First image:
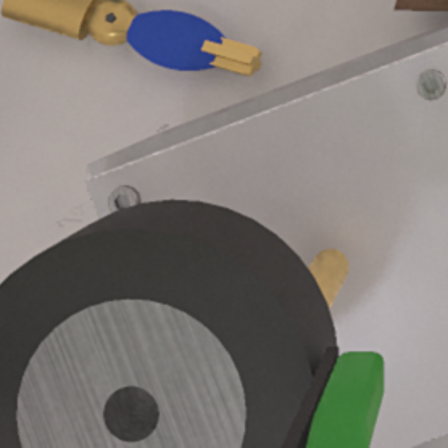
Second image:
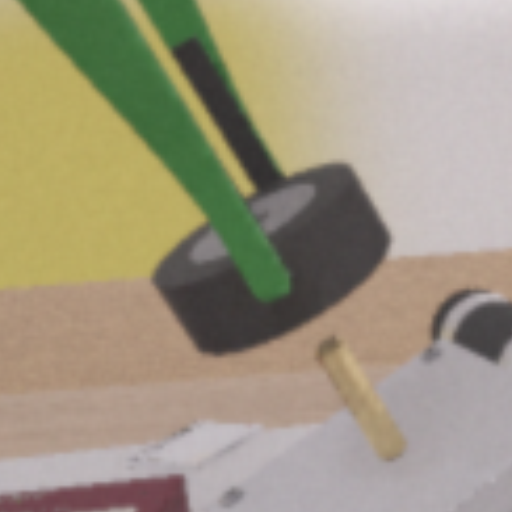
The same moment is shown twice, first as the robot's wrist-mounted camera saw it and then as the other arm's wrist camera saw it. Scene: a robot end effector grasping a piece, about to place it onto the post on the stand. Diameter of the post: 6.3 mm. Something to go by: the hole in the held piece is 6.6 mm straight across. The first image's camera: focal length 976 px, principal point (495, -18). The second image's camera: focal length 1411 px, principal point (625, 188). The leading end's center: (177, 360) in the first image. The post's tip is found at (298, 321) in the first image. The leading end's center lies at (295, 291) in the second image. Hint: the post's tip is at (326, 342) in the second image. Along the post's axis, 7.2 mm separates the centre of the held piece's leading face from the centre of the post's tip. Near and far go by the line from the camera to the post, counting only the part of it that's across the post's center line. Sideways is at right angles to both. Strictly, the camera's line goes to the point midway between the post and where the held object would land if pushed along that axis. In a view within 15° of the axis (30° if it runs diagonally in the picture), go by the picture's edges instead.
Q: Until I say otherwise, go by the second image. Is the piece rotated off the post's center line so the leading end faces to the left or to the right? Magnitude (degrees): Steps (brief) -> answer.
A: Leading end at (295, 291)
10 mm back along its center line: (270, 249)
If it were straight, that would be at (270, 249)
The difference has a component of 0.1 px to the right
At about 5.25 px/mm, that's 0.1 / 5.25 = 0.0 mm
Its tail end leans asin(0.0 / 10) = 0° that way
Answer: 0 deg
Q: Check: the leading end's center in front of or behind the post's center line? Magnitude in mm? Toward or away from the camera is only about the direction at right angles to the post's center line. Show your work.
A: The second image: leading end at (295, 291), post at (326, 342)
The first image: leading end at (177, 360), post at (298, 321)
Let g be the gap along the axis, d the offset away from the second image's camera, and s the offset to the right in the second image
s ≈ 0.2 mm
In the second image it looks 11.9 mm out along the axis: 0.94 g + 0.34 d = 11.9
In the first image it looks -11.3 mm across the axis (right is positive): -0.74 d - 0.67 s = -11.3
Solving: g = 7.2 mm, d = 15.1 mm
Answer: 15.1 mm behind
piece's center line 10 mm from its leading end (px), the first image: (151, 391)
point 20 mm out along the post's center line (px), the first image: (264, 378)
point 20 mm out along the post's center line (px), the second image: (273, 256)
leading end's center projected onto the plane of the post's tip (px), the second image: (313, 320)
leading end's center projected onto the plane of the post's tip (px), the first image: (194, 340)
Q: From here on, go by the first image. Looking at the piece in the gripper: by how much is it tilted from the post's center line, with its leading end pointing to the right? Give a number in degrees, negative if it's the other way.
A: 0
